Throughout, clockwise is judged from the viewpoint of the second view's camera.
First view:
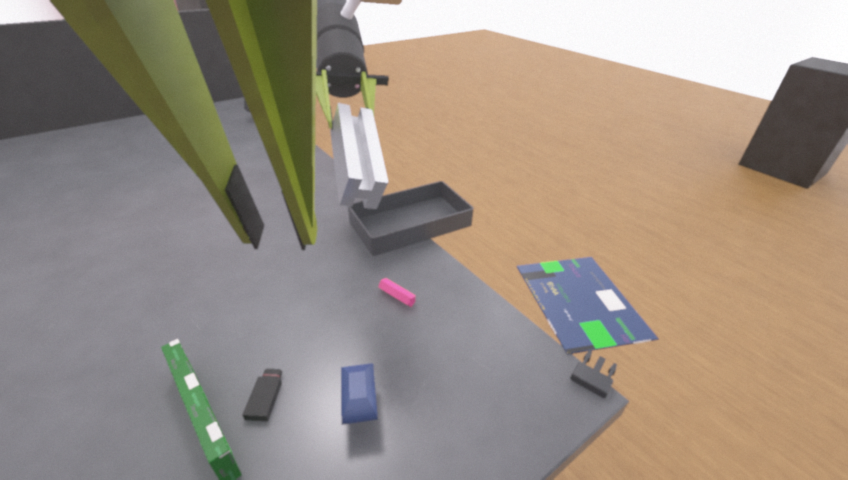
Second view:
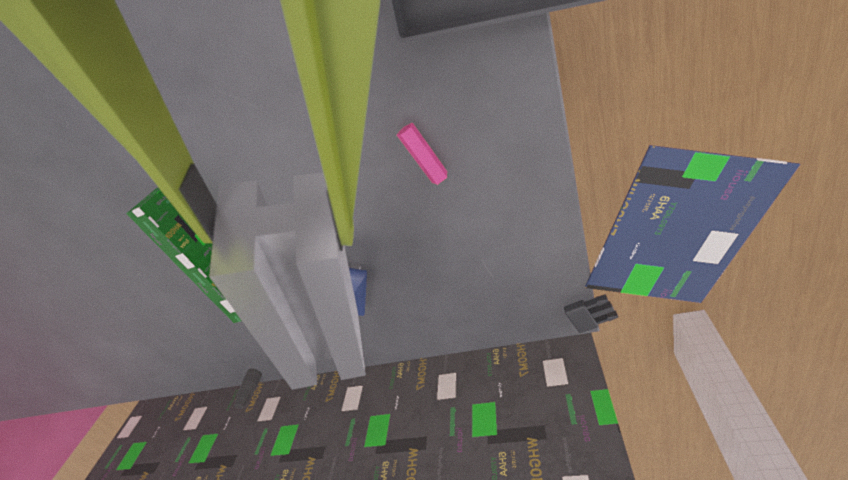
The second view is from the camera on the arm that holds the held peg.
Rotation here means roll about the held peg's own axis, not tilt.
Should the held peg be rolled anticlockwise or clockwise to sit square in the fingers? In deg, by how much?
clockwise, 12 deg
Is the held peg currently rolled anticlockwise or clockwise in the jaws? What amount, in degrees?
anticlockwise, 12 deg
